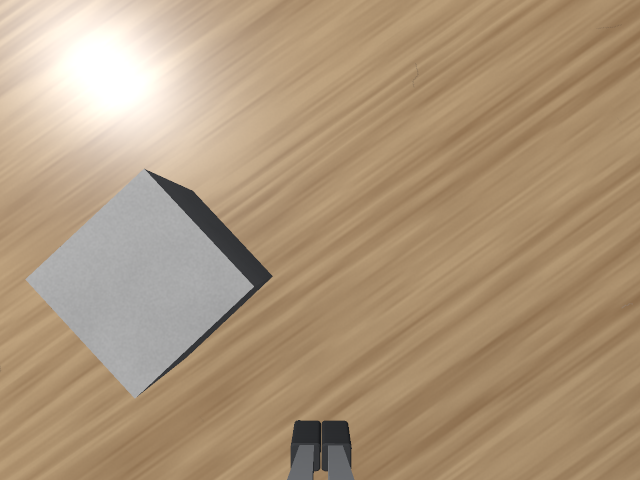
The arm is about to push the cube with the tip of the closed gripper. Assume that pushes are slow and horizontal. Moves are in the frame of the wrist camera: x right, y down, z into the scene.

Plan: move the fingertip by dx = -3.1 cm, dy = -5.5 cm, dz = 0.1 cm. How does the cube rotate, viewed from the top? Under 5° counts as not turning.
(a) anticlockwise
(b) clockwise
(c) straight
a
